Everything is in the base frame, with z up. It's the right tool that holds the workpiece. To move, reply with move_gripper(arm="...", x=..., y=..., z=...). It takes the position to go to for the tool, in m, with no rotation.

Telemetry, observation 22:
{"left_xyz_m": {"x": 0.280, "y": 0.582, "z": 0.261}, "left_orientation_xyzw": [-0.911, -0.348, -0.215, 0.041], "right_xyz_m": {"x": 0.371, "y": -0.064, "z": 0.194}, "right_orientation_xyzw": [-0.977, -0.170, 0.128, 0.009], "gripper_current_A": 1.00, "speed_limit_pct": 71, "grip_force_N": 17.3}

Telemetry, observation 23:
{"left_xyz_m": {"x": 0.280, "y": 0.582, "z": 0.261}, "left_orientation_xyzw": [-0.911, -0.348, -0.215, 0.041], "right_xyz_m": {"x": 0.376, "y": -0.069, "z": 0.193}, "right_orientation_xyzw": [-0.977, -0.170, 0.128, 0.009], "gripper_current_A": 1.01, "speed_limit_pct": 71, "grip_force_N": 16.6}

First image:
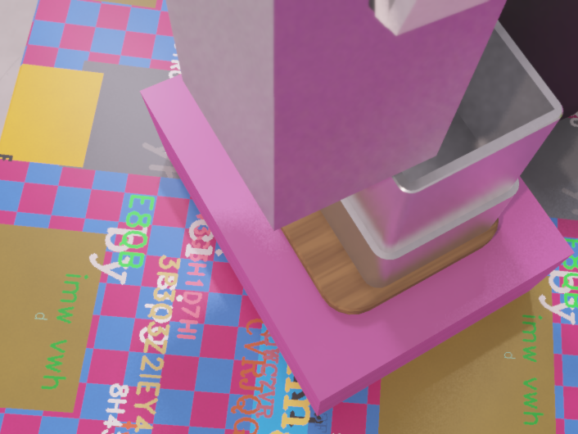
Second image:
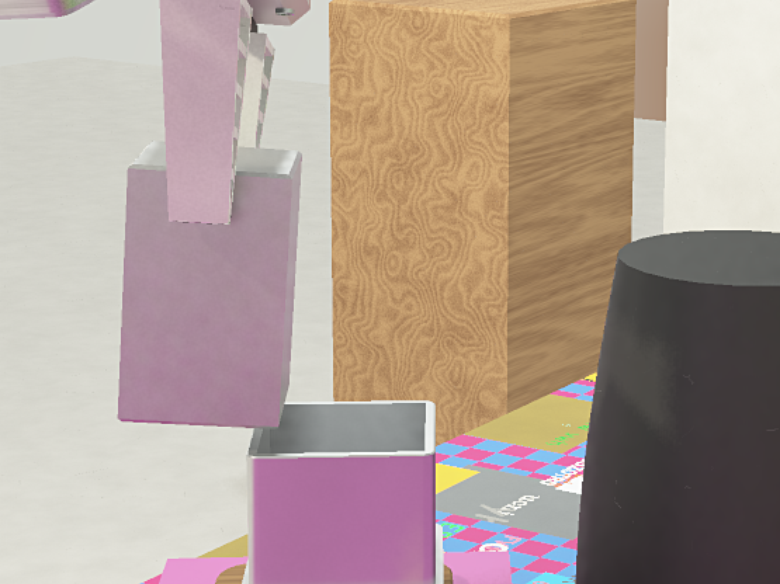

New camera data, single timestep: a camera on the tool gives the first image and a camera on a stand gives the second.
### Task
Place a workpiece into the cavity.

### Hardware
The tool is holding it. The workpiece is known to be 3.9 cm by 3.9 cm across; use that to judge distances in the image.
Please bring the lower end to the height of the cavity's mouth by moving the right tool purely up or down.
move_gripper(arm="right", x=0.376, y=-0.069, z=0.186)
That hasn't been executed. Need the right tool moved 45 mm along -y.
move_gripper(arm="right", x=0.376, y=-0.114, z=0.193)
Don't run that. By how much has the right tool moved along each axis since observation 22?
{"x": 0.005, "y": -0.005, "z": -0.001}
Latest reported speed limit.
71%
